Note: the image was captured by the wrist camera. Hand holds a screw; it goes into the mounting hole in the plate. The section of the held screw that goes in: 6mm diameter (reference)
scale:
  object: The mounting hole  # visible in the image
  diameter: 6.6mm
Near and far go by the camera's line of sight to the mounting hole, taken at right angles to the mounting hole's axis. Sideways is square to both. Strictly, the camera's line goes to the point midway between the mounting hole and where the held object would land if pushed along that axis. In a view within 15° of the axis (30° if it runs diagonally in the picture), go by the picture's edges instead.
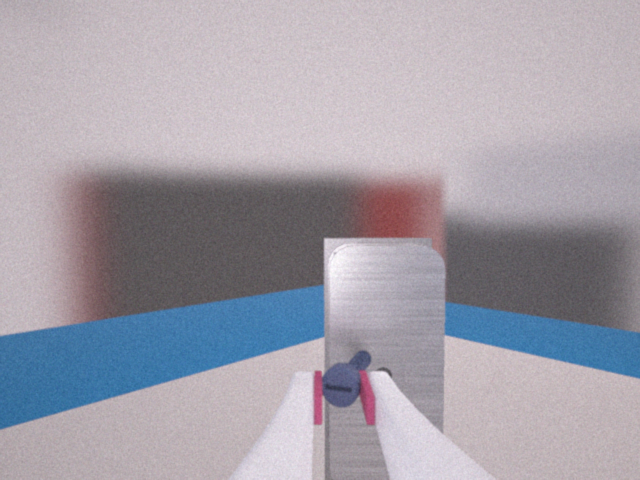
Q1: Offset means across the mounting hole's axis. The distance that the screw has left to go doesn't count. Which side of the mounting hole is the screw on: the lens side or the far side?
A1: the lens side

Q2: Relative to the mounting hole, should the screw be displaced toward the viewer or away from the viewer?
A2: Away from the viewer
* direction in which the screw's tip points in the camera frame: [0.33, 0.01, 0.94]
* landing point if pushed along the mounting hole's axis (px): (363, 357)

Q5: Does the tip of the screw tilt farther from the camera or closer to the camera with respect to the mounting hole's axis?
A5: farther

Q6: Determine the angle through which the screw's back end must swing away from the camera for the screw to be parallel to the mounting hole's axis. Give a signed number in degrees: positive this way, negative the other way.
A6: +10

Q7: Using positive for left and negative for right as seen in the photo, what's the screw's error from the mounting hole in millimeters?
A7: +4 mm

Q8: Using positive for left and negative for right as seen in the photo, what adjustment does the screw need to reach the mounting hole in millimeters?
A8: -4 mm
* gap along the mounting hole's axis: 1 mm
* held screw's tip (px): (363, 358)
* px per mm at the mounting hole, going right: 2.8
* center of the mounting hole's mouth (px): (382, 376)

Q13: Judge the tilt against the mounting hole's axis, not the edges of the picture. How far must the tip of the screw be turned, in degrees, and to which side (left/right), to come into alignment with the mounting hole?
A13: 17 degrees, left

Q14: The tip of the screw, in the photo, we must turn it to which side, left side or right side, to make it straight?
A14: left
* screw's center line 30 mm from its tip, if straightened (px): (375, 394)
